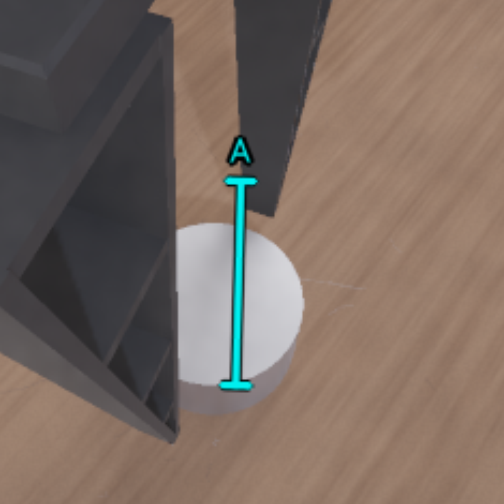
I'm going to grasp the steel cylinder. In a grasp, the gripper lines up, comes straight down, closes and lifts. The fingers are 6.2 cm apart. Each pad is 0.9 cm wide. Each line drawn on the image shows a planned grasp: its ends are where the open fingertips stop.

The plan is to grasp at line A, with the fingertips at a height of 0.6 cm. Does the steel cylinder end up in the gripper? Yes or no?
No
